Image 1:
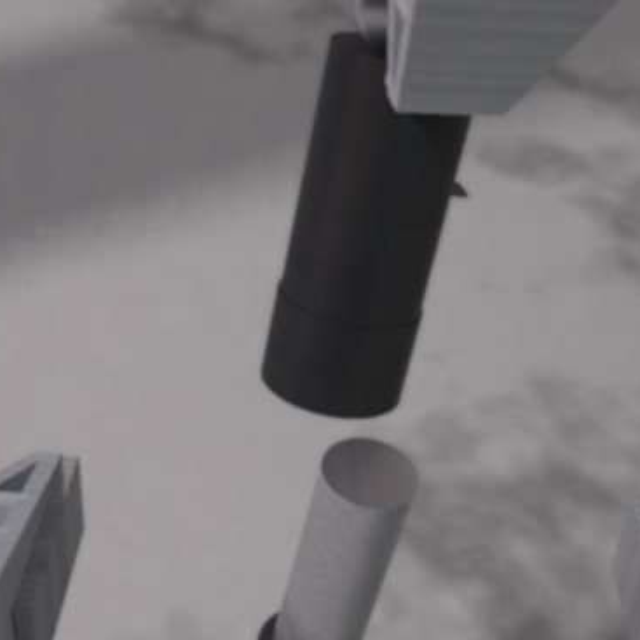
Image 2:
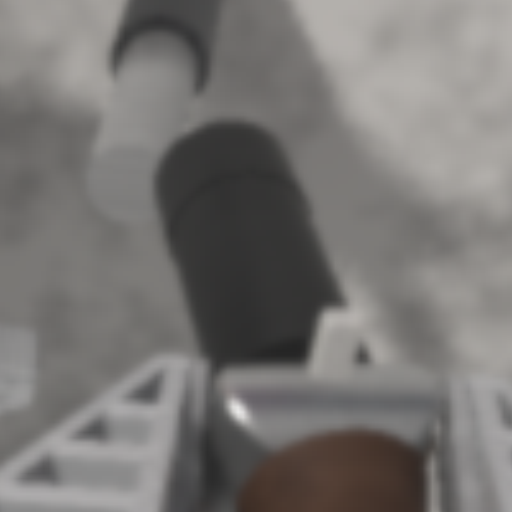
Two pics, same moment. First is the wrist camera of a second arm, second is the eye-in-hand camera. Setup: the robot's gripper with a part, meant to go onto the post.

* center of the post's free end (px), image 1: (370, 472)
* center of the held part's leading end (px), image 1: (329, 386)
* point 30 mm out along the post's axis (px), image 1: (456, 206)
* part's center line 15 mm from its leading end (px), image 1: (362, 243)
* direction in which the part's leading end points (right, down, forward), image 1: [-0.13, 0.87, 0.47]
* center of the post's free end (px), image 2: (130, 184)
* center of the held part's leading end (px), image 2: (221, 178)
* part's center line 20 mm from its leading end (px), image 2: (264, 302)
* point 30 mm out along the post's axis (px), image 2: (86, 360)
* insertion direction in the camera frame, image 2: [0.14, -0.58, 0.80]
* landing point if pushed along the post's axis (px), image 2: (222, 167)
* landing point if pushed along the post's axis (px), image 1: (325, 402)
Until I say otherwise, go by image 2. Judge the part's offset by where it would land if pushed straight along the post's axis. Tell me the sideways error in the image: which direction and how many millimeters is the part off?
Right, 9.0 mm
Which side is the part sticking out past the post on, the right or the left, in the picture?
right
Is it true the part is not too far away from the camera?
Yes
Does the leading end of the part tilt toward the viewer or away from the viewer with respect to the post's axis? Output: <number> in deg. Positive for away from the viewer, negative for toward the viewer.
-1
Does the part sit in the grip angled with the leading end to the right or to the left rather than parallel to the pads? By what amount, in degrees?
15 degrees left
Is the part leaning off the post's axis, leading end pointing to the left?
yes
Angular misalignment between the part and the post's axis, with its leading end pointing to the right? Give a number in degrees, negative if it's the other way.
-15
